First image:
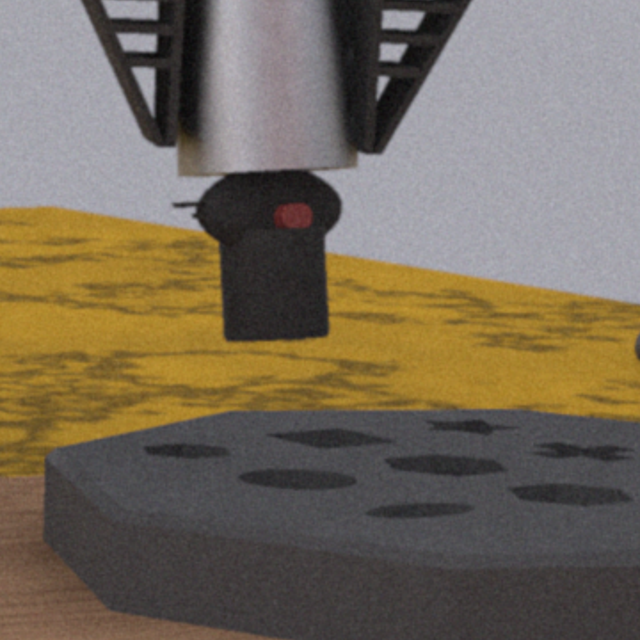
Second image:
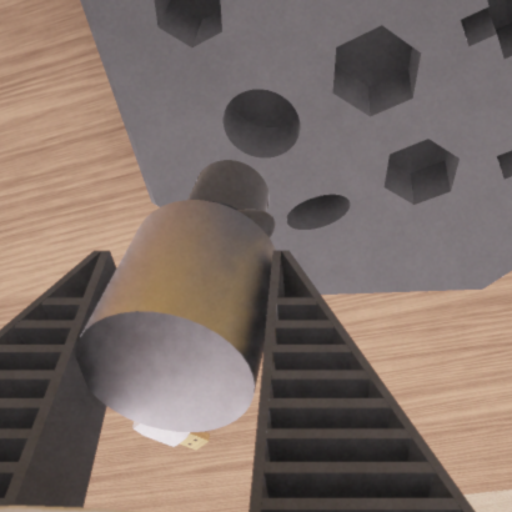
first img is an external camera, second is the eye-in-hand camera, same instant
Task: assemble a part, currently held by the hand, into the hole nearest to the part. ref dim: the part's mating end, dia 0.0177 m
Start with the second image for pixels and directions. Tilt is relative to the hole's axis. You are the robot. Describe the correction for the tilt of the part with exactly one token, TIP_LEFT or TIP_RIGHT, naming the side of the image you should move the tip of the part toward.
TIP_LEFT

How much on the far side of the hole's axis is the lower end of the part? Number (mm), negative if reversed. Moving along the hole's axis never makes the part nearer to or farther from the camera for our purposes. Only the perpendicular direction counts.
4.2

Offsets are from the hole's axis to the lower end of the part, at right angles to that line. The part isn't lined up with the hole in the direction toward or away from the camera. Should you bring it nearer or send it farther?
Nearer

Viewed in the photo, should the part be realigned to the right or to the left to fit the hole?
Right

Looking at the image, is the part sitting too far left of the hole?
Yes

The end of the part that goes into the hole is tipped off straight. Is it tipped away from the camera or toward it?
away

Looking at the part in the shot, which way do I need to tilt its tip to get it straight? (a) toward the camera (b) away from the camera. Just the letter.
a
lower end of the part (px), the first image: (276, 339)
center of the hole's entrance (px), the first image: (298, 479)
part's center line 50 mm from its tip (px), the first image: (261, 38)
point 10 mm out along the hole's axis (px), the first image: (299, 420)
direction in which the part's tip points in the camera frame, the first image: [0.05, 1.00, 0.01]
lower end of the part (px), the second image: (233, 191)
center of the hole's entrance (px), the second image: (261, 125)
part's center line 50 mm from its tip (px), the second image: (179, 339)
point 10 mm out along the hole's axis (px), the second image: (258, 147)
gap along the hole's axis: 24.1 mm
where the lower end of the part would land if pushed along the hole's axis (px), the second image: (244, 135)
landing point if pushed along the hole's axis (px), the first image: (272, 482)

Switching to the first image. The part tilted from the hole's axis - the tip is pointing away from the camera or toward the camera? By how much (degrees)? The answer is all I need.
toward, 5.3°

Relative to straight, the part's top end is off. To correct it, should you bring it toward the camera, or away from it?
toward
